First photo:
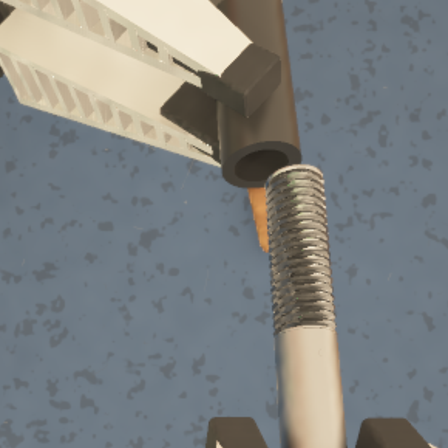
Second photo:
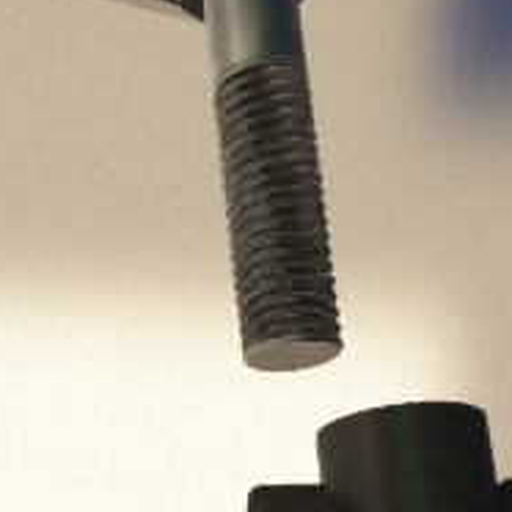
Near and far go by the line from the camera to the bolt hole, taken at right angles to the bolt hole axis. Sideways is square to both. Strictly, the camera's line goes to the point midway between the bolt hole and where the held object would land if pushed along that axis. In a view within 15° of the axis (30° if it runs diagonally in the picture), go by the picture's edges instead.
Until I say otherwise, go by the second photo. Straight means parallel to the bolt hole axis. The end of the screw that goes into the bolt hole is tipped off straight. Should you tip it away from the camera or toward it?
toward
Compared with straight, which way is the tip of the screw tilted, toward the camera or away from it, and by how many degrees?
Away from the camera, 2°
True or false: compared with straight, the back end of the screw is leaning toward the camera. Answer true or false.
true
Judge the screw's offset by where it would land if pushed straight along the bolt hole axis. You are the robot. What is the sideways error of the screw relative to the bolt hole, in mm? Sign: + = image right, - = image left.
-10.5 mm
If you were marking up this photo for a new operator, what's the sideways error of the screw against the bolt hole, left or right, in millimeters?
Left, 10.5 mm
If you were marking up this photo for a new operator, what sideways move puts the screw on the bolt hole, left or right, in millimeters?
Right, 10.5 mm
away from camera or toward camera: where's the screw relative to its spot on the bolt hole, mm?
away from camera, 2.8 mm
